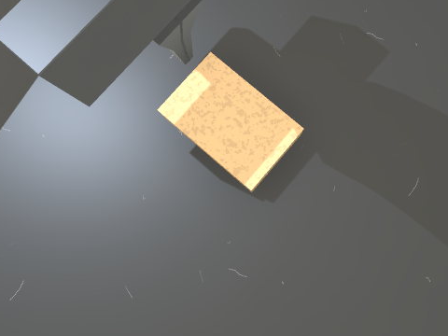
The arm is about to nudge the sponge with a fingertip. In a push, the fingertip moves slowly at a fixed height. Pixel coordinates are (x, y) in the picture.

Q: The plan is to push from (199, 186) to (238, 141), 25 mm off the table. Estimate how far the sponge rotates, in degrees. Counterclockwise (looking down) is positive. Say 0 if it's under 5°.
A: 14
